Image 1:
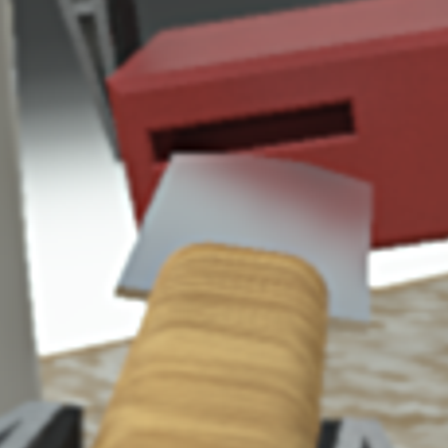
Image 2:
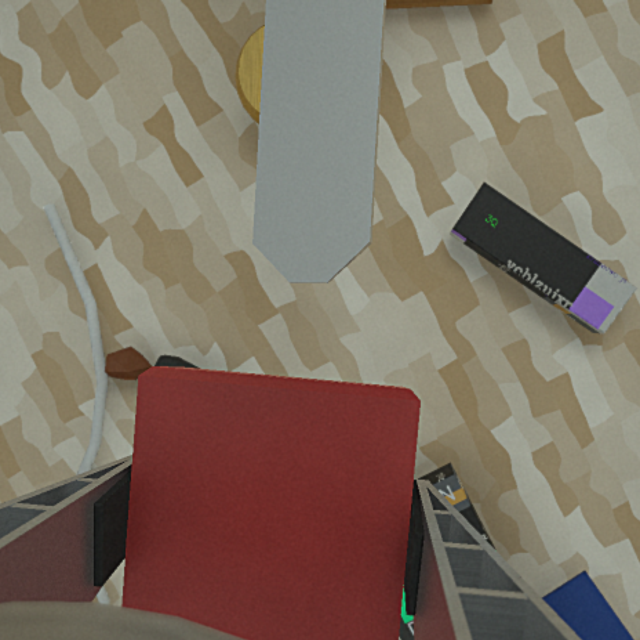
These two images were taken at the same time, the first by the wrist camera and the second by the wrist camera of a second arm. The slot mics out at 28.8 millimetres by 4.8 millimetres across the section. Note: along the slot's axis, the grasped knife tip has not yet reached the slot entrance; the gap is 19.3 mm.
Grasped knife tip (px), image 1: (275, 161)
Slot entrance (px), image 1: (252, 133)
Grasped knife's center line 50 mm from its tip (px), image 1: (252, 260)
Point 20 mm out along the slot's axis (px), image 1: (237, 159)
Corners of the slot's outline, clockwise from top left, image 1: (148, 132), (350, 101), (356, 134), (154, 165)
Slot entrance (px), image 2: (323, 380)
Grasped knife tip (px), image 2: (308, 283)
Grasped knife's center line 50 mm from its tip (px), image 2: (322, 33)
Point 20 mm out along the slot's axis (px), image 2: (332, 280)
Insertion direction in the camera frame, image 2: [-0.09, 0.99, 0.05]
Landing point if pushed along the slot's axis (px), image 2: (300, 378)
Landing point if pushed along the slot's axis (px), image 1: (286, 136)

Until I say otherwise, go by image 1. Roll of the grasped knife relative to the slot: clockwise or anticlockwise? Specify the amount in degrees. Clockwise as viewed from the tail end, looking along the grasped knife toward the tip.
Clockwise, 18 deg

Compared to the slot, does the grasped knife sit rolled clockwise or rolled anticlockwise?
Clockwise

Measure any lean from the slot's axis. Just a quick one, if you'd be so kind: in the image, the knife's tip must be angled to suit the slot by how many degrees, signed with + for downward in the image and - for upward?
+2°

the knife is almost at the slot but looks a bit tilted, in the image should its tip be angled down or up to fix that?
its tip should be angled down.

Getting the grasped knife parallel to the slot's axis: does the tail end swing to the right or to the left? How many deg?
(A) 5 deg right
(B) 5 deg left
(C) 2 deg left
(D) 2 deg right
C

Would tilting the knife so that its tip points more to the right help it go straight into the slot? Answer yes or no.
yes

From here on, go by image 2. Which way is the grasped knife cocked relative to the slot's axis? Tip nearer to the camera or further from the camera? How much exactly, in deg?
Nearer, 2 deg

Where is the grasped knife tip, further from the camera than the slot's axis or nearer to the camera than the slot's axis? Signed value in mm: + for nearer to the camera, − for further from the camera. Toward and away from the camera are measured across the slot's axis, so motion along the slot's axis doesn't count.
-1.5

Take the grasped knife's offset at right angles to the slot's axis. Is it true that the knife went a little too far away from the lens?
Yes
